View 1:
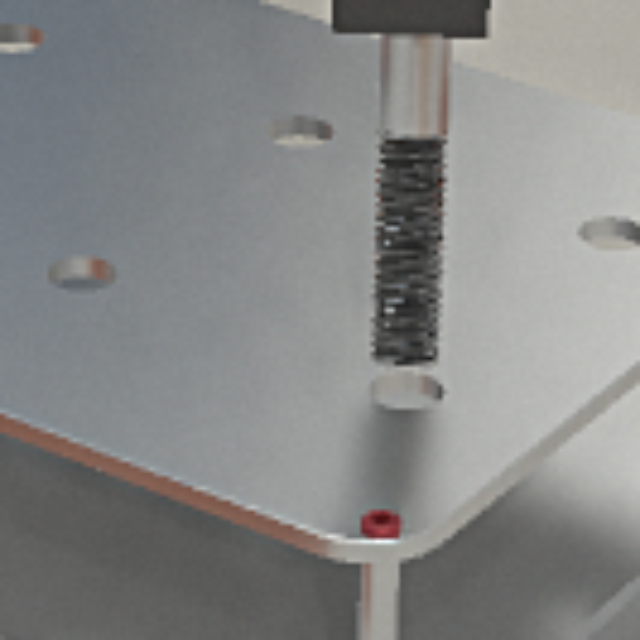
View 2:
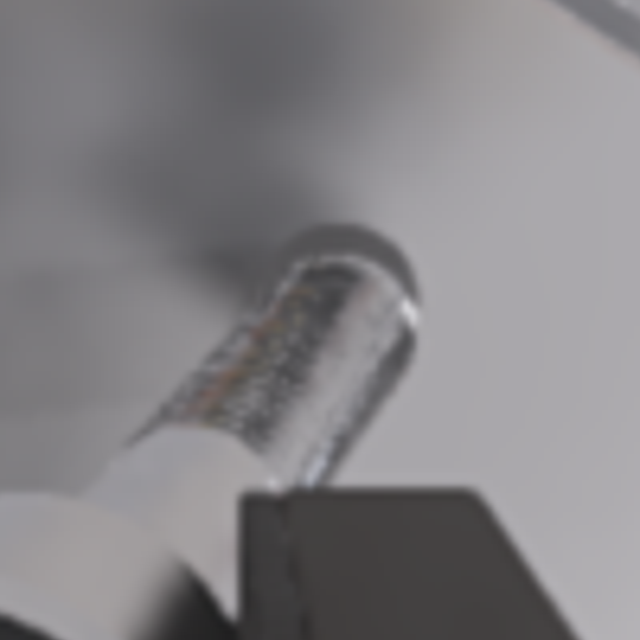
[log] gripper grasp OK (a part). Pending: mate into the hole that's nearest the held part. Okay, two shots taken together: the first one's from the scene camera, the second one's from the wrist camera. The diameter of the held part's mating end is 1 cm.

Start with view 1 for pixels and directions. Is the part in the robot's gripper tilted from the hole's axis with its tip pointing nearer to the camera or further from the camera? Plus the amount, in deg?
19 degrees nearer
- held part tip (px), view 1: [405, 362]
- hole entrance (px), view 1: [406, 390]
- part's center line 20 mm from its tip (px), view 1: [410, 218]
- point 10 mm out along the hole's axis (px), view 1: [408, 327]
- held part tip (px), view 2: [341, 329]
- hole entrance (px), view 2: [336, 301]
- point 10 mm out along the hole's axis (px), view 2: [352, 353]
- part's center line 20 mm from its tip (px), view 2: [254, 438]
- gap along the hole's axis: 4.4 mm
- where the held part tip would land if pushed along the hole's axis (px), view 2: [334, 307]
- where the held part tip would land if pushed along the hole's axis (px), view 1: [404, 389]
